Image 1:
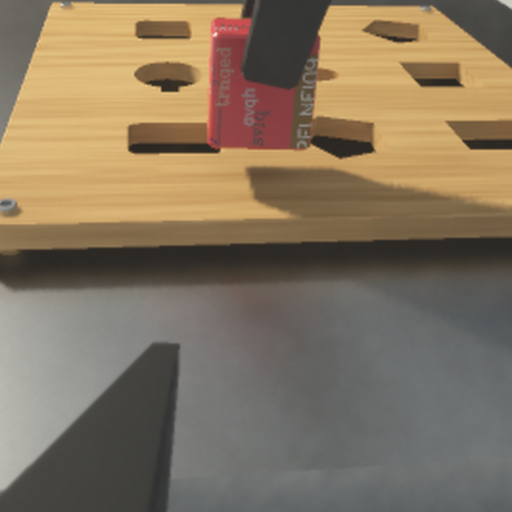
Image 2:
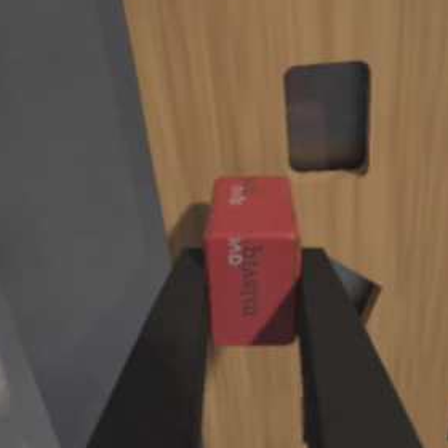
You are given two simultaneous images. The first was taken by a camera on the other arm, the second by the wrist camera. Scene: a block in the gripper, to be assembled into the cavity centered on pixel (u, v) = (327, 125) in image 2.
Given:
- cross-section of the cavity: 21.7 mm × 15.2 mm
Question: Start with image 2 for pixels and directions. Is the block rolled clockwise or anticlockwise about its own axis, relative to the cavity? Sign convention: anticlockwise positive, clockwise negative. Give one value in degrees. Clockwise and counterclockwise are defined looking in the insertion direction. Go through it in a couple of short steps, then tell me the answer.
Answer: Across its leading end, its midline runs from (218, 226) to (286, 226)
Matched to the cavity, that would run from (218, 228) to (286, 223)
So it's rolled about 4° clockwise
Answer: -4

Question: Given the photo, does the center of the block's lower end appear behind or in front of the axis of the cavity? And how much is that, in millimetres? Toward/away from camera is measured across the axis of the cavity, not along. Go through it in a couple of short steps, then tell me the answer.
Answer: Image 2: leading end at (252, 226), cavity at (327, 125)
Image 1: leading end at (257, 136), cavity at (175, 137)
Let g be the gap along the axis, d the offset away from image 2's camera, and s the offset to the right in image 2
s ≈ -13.3 mm
In image 2 it looks 15.1 mm out along the axis: 0.28 g + 0.93 d + 0.22 s = 15.1
In image 1 it looks 0.4 mm out along the axis: 0.89 g - 0.01 d + 0.46 s = 0.4
Solving: g = 7.5 mm, d = 17.1 mm
Answer: 17.1 mm behind

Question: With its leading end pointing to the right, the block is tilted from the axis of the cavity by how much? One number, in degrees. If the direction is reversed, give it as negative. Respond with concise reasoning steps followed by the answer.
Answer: Leading end at (252, 226)
20 mm back along its center line: (252, 283)
If it were straight, that would be at (243, 284)
The difference has a component of 9.4 px to the right
At about 6.43 px/mm, that's 9.4 / 6.43 = 1.5 mm
Its rear end leans asin(1.5 / 20) = 4° that way, so its leading end points to the left
Answer: -4
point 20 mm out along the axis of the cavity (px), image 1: (176, 54)
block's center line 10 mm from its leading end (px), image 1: (260, 91)
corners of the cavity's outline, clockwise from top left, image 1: (127, 123), (219, 122), (226, 153), (127, 154)
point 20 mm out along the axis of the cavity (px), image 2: (334, 163)
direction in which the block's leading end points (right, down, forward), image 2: [0.02, -0.49, 0.87]
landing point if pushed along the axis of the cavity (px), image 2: (255, 209)
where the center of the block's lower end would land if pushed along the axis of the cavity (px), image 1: (254, 168)
